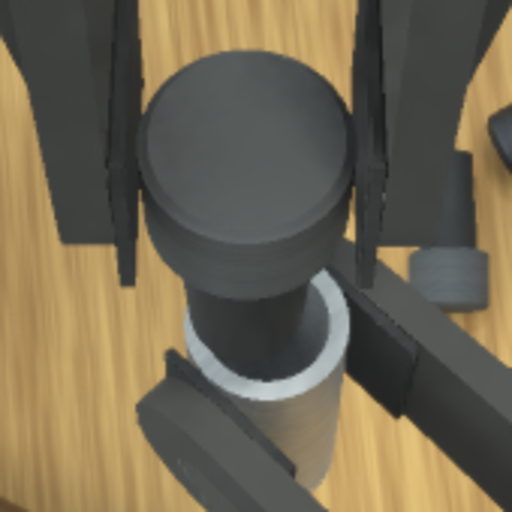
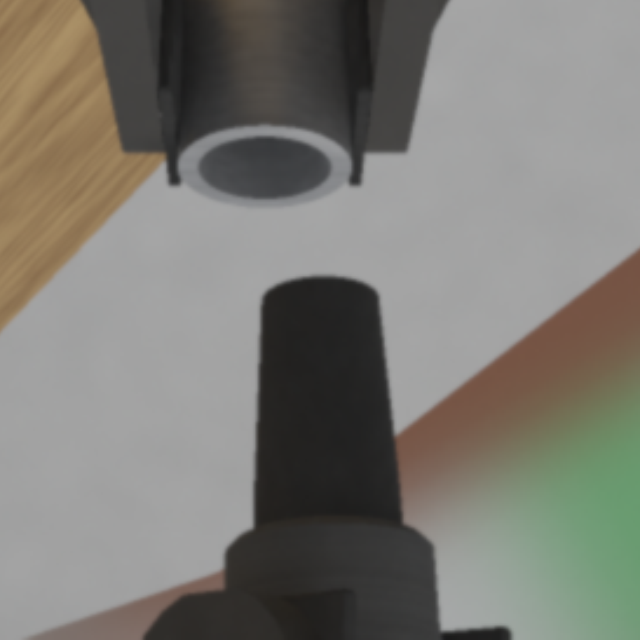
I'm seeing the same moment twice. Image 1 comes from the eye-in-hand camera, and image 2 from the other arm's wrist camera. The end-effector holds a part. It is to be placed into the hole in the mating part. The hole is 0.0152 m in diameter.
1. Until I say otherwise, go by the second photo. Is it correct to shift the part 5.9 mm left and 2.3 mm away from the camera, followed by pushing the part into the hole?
Yes. It's already straight, so go ahead.
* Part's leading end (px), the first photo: x=246, y=309
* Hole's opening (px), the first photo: x=266, y=322
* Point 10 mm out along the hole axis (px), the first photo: x=267, y=287
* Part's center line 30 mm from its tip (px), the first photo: x=246, y=187
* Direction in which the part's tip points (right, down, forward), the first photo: [-0.01, 0.46, 0.89]
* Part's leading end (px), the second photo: x=320, y=300
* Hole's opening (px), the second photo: x=264, y=168
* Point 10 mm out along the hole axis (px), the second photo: x=264, y=249
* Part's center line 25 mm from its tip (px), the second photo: x=328, y=539
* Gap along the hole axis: 17.0 mm
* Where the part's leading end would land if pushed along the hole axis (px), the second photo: x=317, y=158
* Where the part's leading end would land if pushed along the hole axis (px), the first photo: x=246, y=367
